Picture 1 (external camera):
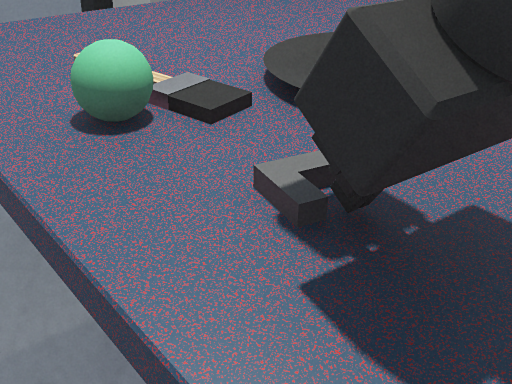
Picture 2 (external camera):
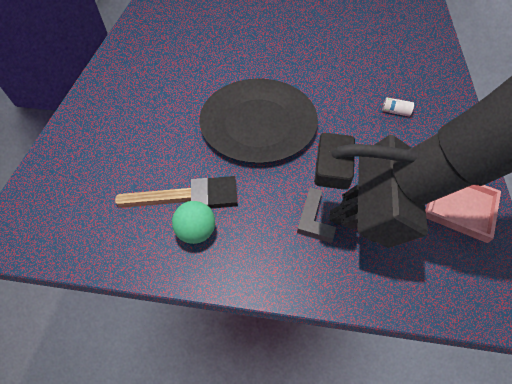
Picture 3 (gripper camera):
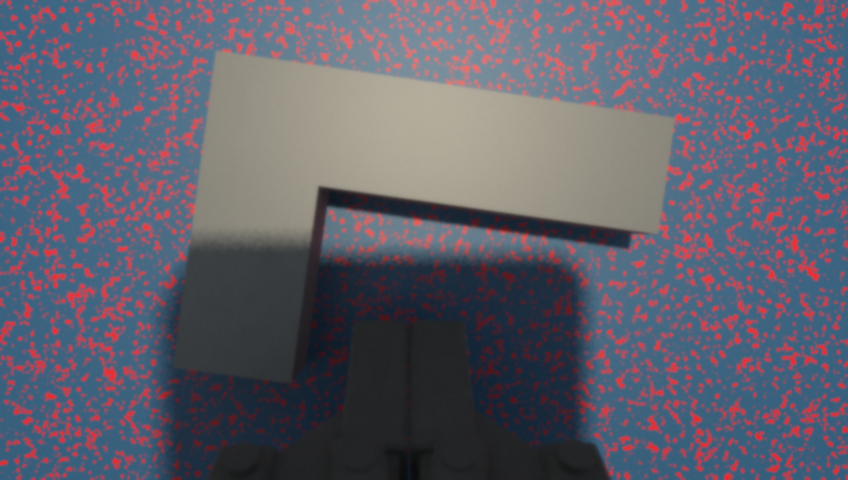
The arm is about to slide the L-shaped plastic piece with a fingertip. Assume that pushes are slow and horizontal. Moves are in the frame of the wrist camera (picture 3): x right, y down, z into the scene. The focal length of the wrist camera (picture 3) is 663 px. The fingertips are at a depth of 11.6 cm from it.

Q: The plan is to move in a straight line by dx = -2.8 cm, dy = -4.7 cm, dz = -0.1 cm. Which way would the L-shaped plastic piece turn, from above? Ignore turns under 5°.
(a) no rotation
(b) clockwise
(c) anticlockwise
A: b

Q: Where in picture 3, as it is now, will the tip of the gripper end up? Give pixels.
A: [246, 88]

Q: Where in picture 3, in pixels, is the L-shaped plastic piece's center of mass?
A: [382, 186]

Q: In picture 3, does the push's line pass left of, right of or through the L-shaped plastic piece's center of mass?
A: Left of it
